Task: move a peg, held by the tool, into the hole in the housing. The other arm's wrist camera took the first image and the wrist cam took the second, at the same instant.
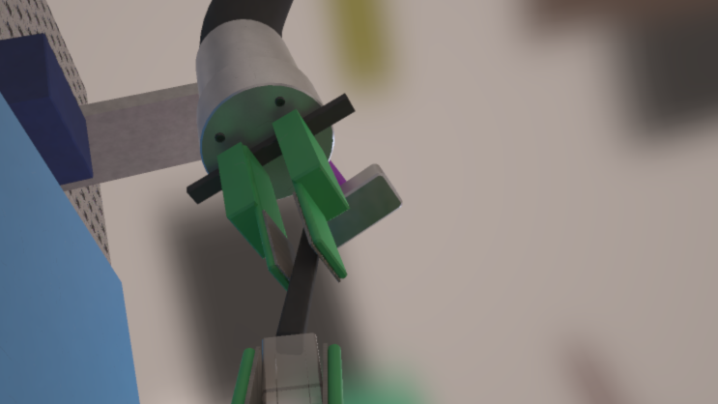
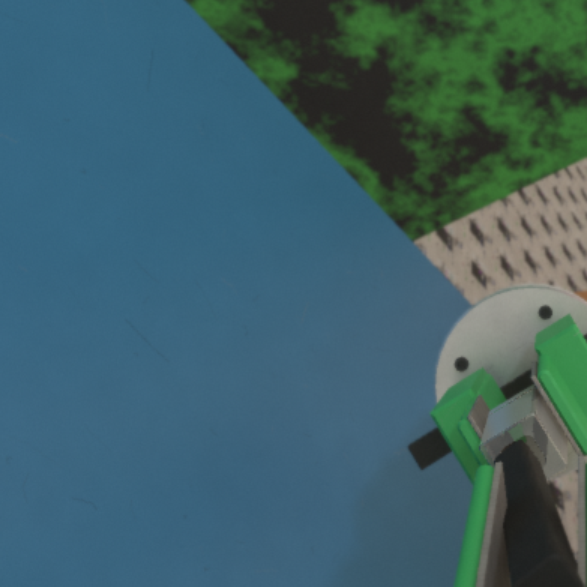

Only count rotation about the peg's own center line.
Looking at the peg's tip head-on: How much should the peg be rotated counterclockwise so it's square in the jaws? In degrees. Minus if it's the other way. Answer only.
+31.8

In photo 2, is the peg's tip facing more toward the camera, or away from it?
Away
